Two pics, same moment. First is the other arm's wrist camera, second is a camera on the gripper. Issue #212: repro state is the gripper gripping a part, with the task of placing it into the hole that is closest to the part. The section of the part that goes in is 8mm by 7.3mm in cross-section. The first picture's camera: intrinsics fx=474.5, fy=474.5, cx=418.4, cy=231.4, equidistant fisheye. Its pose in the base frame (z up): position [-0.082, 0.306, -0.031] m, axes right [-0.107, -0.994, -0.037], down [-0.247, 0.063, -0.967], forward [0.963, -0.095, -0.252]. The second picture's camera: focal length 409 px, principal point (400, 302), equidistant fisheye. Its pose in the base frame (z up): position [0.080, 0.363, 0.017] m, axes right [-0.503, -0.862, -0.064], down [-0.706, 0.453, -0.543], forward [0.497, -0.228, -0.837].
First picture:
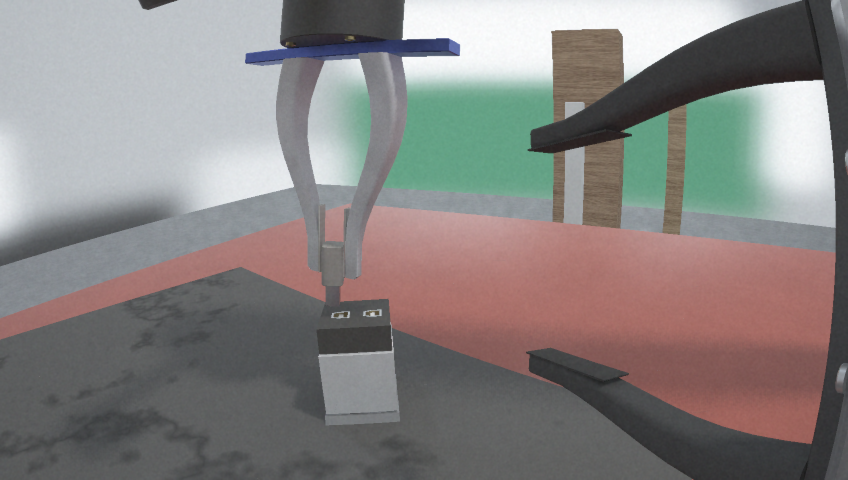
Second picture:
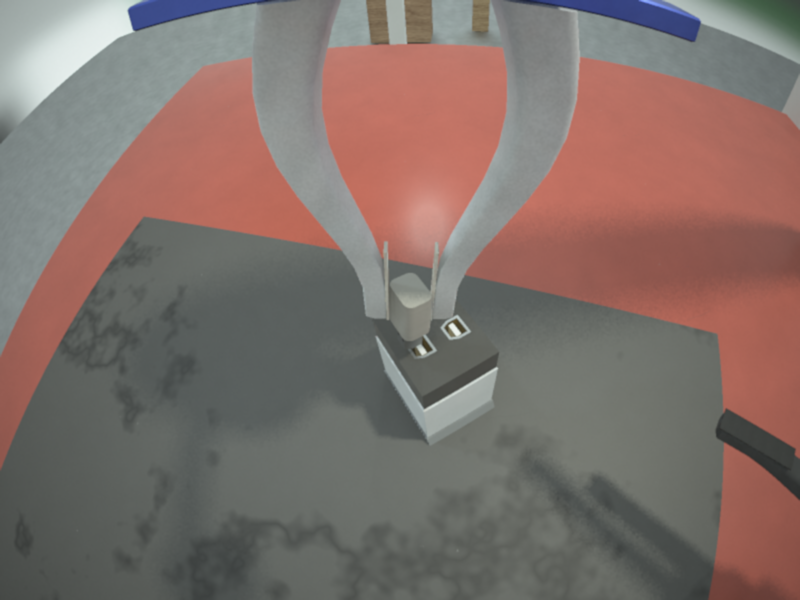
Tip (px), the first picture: (332, 303)
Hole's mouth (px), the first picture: (340, 315)
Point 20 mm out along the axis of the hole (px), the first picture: (337, 278)
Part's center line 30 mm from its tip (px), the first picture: (333, 248)
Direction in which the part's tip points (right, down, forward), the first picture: [-0.05, 0.98, 0.22]
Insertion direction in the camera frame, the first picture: [0.04, 0.98, 0.17]
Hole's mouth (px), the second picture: (420, 347)
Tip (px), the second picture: (408, 340)
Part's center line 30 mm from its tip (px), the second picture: (410, 293)
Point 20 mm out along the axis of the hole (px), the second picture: (416, 319)
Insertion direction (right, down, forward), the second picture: [0.11, 0.60, 0.79]
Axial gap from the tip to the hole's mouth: 6 mm
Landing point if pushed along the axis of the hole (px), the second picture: (410, 347)
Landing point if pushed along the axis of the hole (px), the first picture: (333, 314)

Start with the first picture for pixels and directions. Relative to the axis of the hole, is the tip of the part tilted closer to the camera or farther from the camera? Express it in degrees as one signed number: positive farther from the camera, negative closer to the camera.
4

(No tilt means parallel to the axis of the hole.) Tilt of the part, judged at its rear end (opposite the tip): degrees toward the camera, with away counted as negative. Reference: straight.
4°

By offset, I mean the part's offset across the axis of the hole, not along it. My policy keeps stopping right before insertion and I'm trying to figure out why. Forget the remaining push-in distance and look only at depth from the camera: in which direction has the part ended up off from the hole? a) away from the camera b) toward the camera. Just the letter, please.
a

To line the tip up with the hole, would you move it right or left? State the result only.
Right

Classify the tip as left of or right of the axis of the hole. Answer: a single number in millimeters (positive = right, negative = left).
-3
